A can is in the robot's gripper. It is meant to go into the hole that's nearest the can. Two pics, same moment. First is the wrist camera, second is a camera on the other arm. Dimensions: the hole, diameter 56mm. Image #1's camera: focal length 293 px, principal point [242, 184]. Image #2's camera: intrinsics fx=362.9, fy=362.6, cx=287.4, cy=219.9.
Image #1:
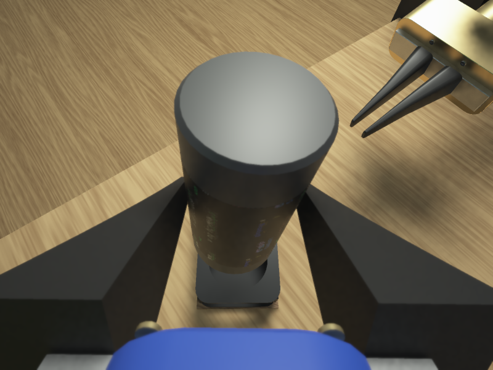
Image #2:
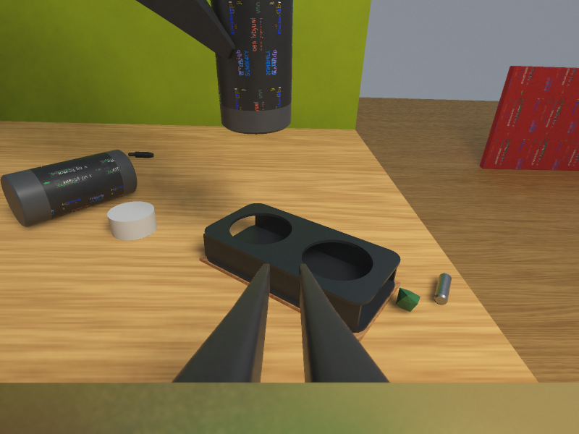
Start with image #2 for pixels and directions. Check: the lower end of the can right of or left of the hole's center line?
left

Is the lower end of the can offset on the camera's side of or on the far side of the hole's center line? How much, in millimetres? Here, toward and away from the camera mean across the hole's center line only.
far side, 7.6 mm

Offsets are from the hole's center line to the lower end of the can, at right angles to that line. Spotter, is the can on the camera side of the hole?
No

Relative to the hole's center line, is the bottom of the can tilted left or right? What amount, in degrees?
right, 1°

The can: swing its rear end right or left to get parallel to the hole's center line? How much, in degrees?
right, 1°

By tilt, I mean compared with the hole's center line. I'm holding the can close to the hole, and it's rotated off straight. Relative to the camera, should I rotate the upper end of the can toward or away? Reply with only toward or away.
away

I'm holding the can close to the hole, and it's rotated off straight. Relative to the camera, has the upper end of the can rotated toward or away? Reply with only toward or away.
toward
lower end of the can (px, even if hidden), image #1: [234, 233]
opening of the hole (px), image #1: [238, 259]
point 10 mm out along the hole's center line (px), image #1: [238, 256]
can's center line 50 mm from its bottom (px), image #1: [240, 198]
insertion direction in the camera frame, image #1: [-0.03, 0.49, 0.87]
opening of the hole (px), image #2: [260, 227]
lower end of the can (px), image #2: [256, 123]
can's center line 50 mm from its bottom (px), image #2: [254, 54]
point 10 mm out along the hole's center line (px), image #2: [260, 217]
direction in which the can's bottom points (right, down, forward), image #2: [-0.01, 0.84, 0.54]
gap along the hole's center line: 90.9 mm
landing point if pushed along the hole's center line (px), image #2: [257, 223]
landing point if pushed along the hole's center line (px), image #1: [233, 267]
